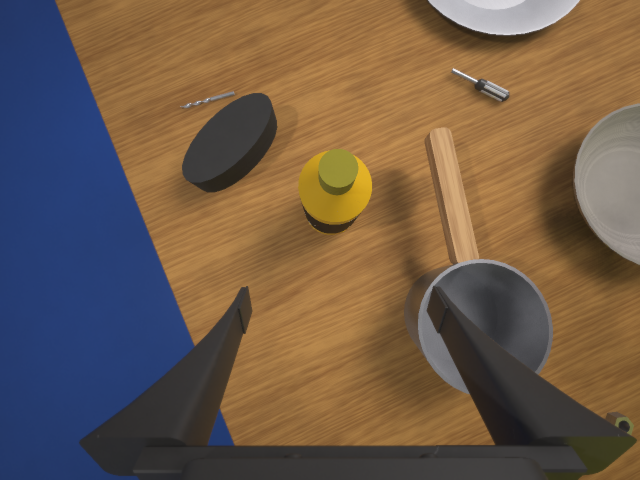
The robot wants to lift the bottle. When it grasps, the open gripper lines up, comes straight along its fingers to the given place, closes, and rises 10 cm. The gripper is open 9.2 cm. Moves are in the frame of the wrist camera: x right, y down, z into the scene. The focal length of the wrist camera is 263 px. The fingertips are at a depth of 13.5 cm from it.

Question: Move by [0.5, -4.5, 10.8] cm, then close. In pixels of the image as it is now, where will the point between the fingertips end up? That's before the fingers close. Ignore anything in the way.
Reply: [335, 223]

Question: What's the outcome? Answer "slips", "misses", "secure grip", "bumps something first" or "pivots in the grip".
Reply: slips

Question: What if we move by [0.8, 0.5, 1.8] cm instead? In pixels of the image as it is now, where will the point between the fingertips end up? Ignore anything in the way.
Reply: [351, 300]

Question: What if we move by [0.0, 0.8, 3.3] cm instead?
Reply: [336, 300]

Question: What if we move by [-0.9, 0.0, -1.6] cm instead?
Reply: [321, 306]

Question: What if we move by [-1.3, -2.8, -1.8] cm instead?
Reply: [313, 244]
